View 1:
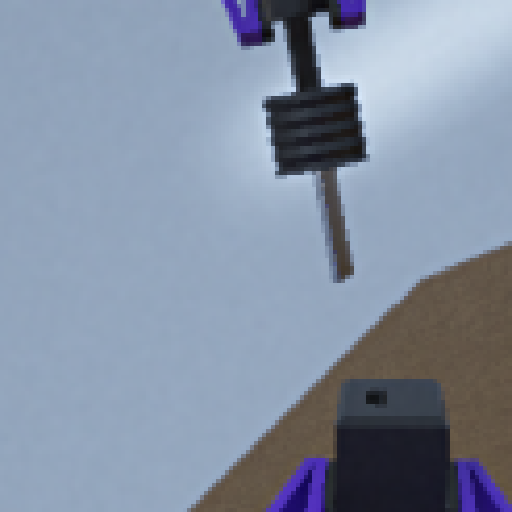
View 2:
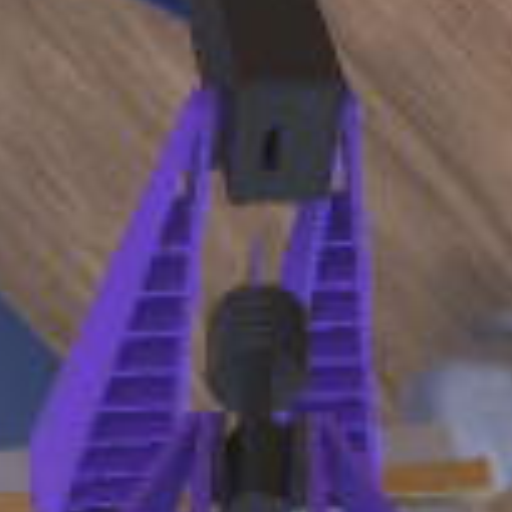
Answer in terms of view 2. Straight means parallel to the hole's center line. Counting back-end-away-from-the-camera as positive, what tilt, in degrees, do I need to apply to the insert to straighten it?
2 degrees

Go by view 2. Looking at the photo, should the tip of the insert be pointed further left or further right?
It should be pointed further left.

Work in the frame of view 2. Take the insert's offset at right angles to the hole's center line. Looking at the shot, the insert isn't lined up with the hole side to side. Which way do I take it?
Right

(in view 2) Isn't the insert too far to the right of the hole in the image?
No
